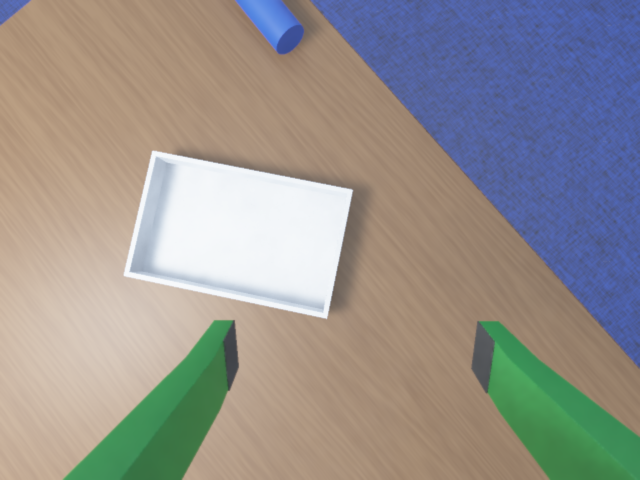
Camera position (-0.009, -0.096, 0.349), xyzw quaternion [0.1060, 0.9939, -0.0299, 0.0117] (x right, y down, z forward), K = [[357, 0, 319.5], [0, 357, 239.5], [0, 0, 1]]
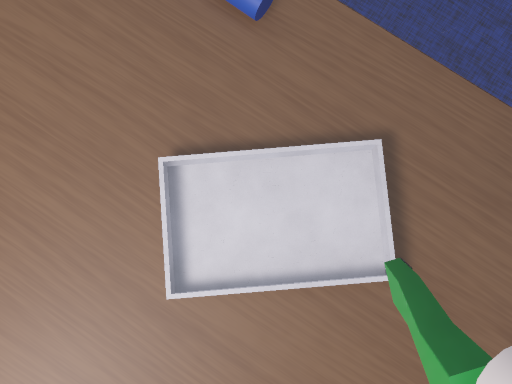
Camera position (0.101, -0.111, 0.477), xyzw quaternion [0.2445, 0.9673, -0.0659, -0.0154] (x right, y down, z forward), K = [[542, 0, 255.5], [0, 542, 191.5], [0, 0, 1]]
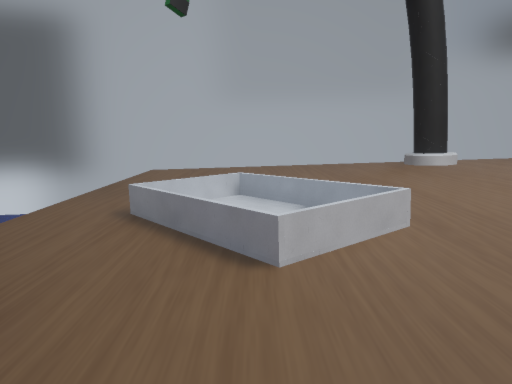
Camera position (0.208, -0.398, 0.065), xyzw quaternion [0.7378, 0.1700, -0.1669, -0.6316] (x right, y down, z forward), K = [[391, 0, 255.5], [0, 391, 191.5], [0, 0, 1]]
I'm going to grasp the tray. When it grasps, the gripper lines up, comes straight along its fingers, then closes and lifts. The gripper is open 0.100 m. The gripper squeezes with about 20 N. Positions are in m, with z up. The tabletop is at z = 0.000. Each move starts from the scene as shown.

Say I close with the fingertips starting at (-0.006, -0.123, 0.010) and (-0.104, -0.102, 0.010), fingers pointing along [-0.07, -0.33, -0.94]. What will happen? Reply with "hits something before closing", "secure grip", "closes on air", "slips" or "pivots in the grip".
secure grip

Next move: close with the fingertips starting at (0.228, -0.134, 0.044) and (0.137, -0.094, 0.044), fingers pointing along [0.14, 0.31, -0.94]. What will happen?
The fingers miss it, and close on air.

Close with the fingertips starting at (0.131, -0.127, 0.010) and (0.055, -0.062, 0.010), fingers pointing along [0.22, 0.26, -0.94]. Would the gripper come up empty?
Yes

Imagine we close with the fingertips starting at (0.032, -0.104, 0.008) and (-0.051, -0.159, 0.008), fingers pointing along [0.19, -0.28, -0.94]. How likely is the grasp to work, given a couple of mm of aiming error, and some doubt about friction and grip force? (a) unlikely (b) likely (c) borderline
b
